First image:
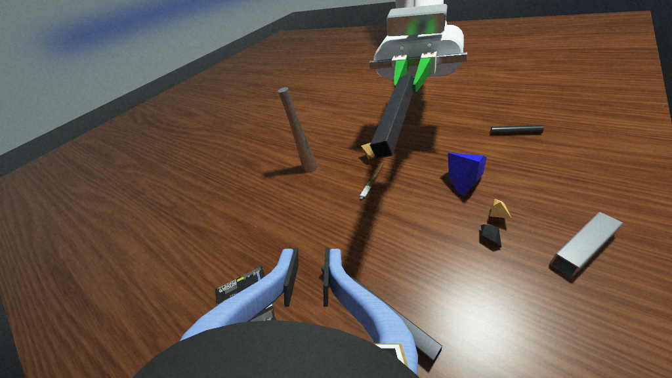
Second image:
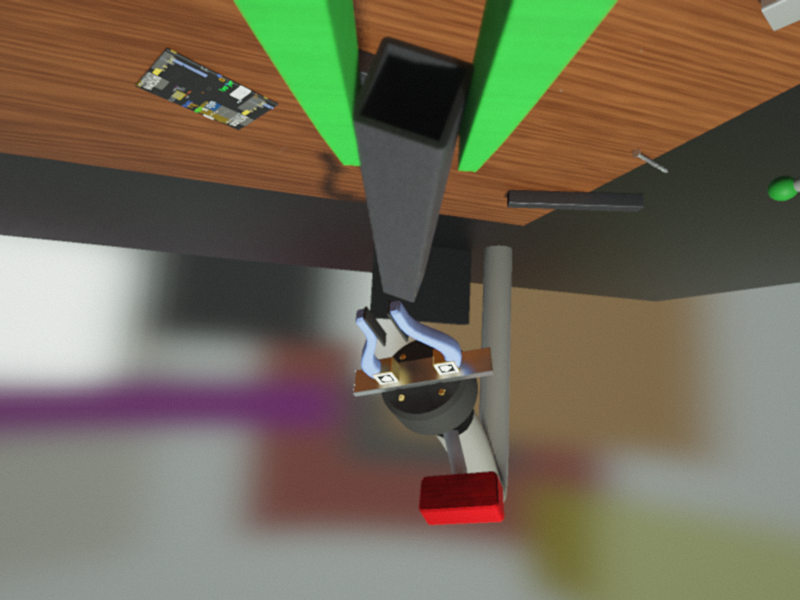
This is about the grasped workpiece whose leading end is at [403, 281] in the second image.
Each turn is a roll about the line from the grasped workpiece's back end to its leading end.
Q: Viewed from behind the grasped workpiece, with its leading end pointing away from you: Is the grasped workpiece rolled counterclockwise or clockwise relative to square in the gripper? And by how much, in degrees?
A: clockwise, 16.8°

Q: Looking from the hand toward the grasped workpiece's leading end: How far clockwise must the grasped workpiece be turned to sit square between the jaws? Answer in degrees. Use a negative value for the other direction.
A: -16.8

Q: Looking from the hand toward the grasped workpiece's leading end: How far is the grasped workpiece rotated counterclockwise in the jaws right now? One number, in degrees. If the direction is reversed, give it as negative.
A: -16.8
